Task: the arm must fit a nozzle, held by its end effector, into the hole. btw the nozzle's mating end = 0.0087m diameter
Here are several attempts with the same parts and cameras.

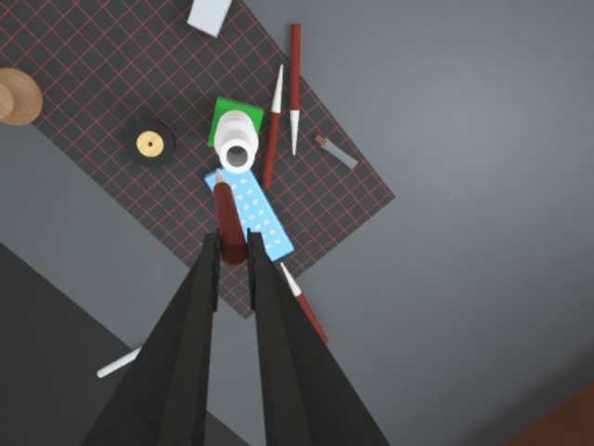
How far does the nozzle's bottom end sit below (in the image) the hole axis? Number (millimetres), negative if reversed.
+6.7
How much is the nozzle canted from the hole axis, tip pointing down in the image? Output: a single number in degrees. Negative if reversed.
-1
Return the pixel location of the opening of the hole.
[237, 156]
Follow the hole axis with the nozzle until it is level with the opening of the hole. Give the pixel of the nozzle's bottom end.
[218, 168]
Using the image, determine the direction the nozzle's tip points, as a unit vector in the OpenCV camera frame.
[-0.20, -0.34, 0.92]

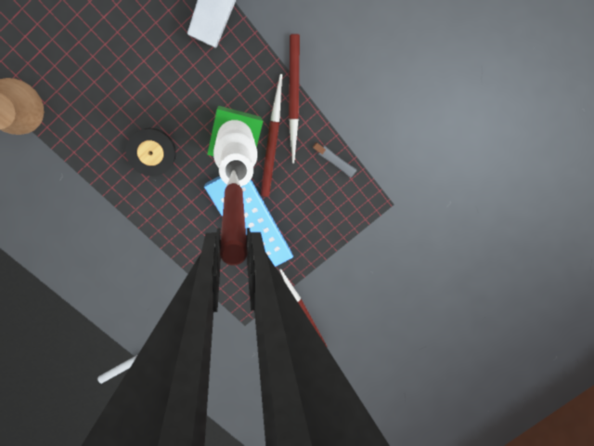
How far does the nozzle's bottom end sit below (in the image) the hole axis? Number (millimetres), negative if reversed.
-0.5
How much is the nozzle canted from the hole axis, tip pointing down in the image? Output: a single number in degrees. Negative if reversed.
0
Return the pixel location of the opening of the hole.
[236, 170]
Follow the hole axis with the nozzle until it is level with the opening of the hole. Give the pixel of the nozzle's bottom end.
[233, 169]
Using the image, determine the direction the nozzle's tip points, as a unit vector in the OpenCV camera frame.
[-0.12, -0.33, 0.94]

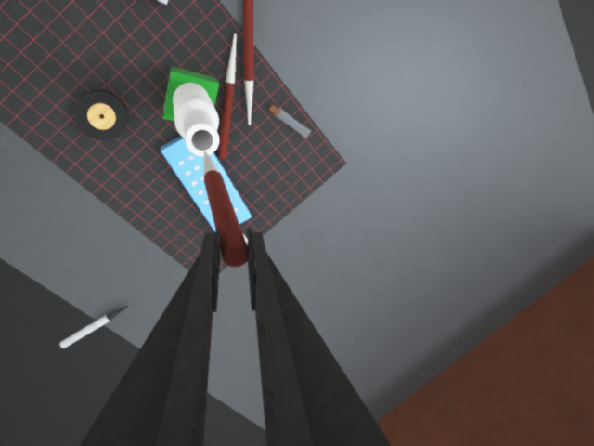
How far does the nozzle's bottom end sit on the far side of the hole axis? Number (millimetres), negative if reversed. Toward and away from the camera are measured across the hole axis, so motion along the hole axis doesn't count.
+1.7
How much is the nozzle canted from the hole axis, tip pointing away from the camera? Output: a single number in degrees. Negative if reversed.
0
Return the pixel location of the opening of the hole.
[202, 140]
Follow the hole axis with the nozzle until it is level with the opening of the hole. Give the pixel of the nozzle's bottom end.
[202, 143]
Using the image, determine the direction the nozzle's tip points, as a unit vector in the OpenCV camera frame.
[-0.26, -0.42, 0.87]

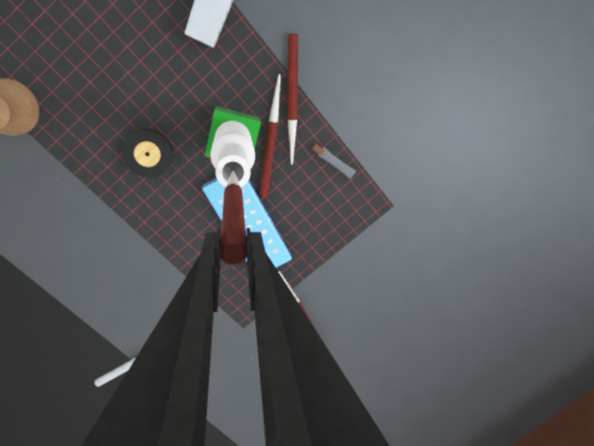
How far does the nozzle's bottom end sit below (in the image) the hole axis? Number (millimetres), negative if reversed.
0.0
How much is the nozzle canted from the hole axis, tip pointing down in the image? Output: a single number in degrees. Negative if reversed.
0
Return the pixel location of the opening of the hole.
[233, 172]
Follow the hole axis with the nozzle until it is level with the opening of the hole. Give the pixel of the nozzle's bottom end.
[233, 172]
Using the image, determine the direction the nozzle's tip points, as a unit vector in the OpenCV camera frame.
[-0.13, -0.33, 0.94]

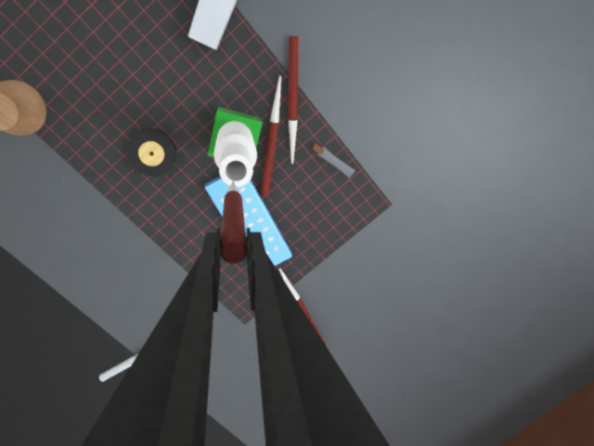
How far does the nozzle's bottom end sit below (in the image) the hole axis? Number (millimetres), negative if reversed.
+4.5
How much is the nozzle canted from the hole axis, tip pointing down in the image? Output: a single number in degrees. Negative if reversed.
+3
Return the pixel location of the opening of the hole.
[236, 171]
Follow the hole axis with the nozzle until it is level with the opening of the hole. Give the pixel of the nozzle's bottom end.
[232, 178]
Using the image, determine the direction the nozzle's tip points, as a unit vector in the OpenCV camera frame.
[-0.13, -0.27, 0.95]

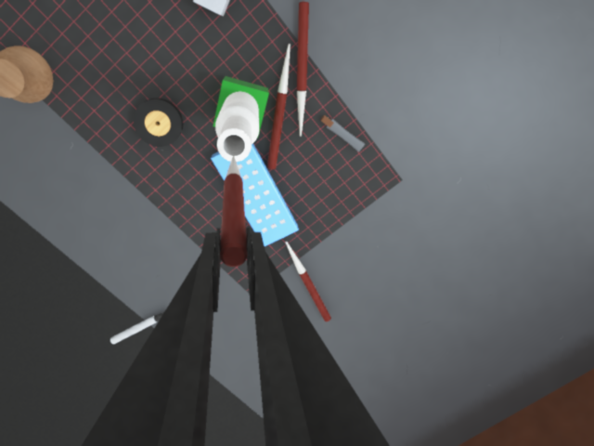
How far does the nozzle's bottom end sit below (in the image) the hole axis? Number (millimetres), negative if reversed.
+4.3
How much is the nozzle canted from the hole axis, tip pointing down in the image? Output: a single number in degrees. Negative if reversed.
0
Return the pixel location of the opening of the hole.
[234, 145]
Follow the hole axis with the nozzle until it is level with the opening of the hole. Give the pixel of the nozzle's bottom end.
[234, 152]
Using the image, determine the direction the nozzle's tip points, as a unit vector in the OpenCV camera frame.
[-0.12, -0.40, 0.91]

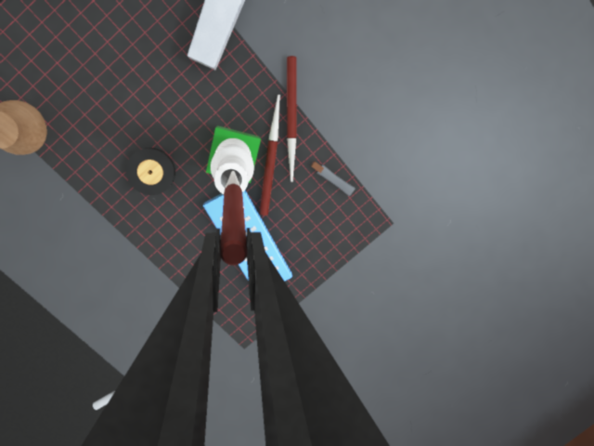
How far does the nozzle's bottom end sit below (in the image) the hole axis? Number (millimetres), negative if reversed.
-5.2
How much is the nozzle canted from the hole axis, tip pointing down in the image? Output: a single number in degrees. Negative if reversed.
-5
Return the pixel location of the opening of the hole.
[231, 179]
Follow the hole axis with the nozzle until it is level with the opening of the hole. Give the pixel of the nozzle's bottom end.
[233, 171]
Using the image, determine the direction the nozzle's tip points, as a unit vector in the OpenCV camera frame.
[-0.13, -0.33, 0.94]

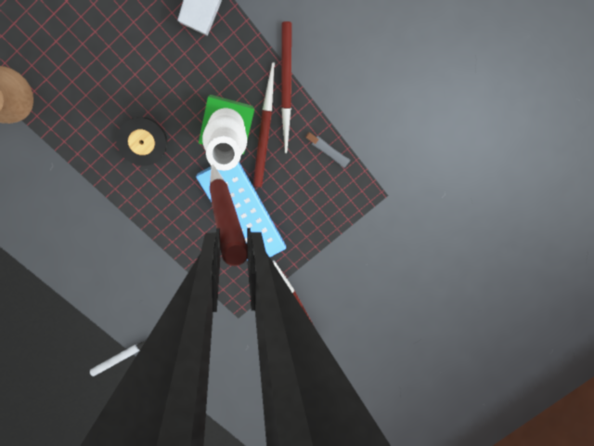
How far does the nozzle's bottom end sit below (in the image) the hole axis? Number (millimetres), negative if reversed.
+5.6
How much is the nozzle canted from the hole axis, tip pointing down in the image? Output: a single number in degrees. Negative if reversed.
-2
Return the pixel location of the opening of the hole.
[223, 153]
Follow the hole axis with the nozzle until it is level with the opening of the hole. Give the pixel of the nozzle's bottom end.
[213, 163]
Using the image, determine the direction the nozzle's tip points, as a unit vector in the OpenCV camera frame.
[-0.23, -0.36, 0.90]
